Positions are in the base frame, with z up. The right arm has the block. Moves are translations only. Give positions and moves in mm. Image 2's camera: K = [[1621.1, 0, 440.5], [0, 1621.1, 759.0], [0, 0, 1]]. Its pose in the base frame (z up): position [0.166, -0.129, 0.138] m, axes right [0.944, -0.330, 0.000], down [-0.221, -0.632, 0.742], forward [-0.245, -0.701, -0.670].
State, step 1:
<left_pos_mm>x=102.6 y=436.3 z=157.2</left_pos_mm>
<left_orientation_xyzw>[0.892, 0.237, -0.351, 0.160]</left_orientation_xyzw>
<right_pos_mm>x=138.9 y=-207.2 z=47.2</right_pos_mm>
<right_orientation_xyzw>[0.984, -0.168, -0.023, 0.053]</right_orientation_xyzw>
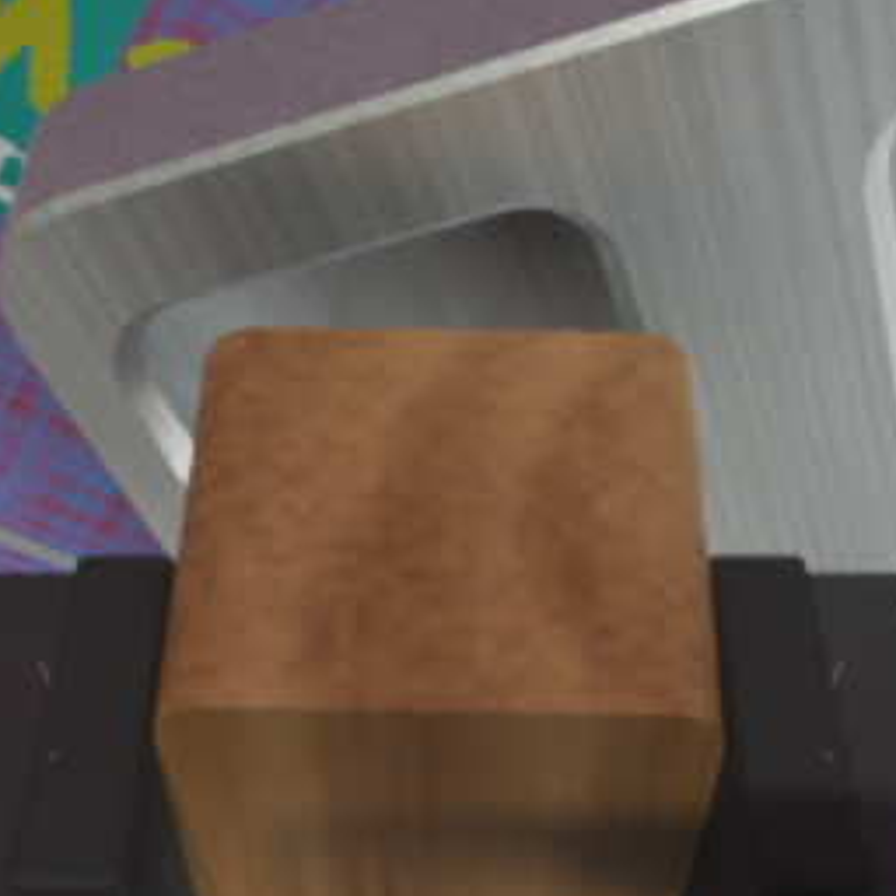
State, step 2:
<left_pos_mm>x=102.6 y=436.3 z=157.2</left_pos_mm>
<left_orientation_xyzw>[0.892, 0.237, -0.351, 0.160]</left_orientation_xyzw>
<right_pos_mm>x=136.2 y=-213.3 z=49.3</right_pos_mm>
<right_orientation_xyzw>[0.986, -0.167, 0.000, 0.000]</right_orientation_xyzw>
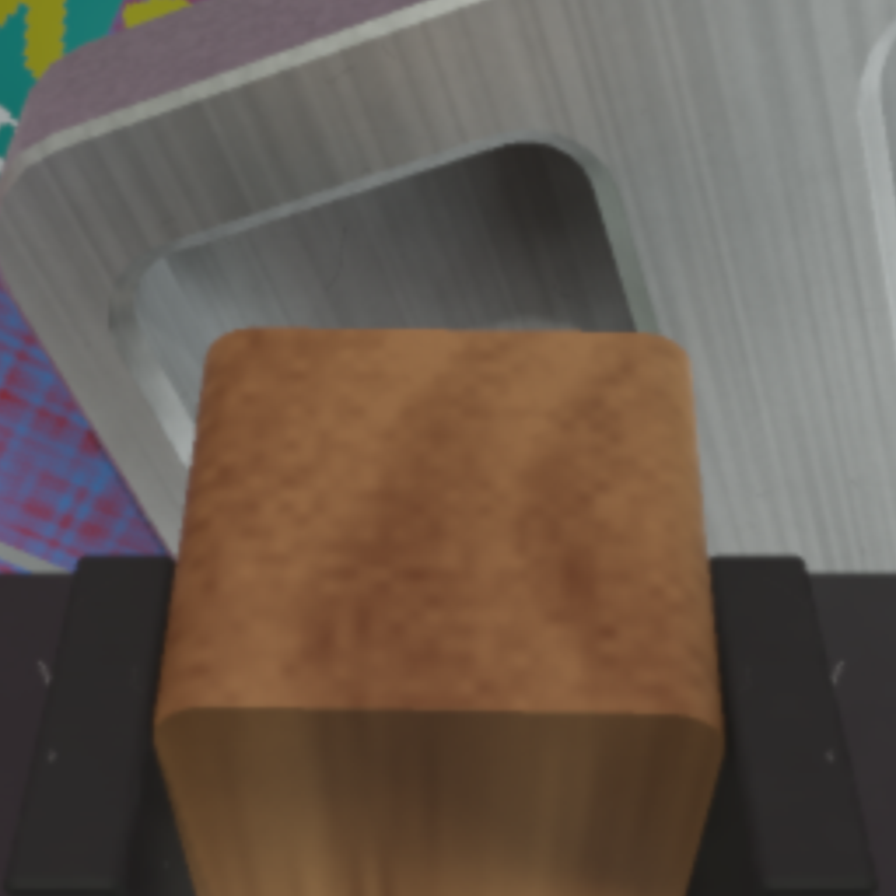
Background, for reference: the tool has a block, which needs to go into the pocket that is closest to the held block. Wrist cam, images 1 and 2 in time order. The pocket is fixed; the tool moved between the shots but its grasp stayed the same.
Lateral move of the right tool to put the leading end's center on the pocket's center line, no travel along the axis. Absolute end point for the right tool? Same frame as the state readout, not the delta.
x=133.4 y=-213.2 z=49.3
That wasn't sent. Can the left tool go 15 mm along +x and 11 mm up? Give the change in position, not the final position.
x=15.0 y=0.0 z=11.0
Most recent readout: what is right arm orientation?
[0.986, -0.167, 0.000, 0.000]
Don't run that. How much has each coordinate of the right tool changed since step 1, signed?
x=-2.7 y=-6.1 z=2.1
